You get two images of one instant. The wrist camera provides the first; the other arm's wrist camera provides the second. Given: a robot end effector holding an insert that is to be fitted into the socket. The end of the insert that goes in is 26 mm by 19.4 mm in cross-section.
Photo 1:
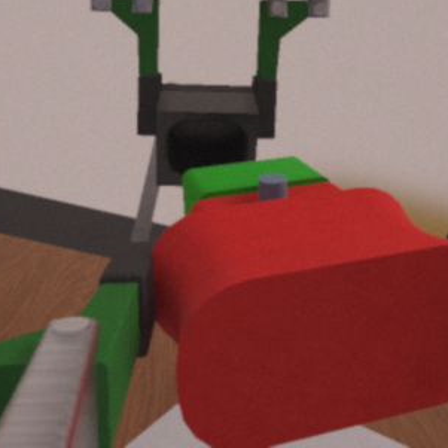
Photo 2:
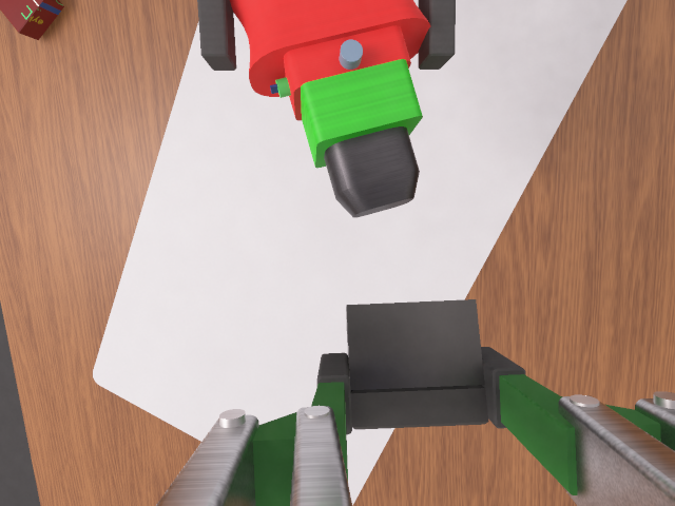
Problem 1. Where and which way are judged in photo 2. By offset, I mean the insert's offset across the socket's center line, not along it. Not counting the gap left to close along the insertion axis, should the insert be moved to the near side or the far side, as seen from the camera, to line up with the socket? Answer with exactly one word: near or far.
far
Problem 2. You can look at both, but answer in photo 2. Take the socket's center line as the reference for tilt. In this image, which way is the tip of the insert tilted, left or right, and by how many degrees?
Right, 12 degrees
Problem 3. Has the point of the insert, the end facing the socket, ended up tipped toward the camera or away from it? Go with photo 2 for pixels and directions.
Away from it
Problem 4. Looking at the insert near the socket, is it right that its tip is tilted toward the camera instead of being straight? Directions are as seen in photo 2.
No
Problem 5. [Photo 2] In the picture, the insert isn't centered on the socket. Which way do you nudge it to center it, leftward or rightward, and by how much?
Rightward, 4 mm
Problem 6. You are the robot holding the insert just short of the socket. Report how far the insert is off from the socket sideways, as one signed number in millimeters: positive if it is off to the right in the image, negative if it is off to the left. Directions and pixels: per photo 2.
-4 mm
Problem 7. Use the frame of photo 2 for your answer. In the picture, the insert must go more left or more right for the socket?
More right
